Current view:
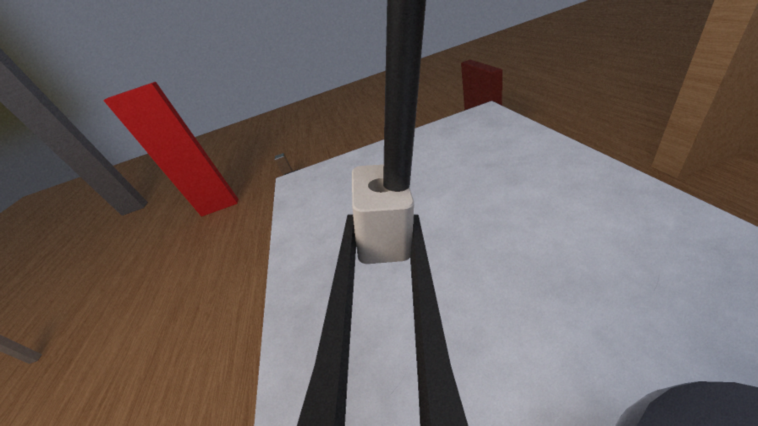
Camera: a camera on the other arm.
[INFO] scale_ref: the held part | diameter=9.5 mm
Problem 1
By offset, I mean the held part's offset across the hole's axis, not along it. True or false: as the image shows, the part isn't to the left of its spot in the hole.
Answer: True

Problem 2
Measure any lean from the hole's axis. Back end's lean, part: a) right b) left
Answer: a

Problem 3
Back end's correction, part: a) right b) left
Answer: b
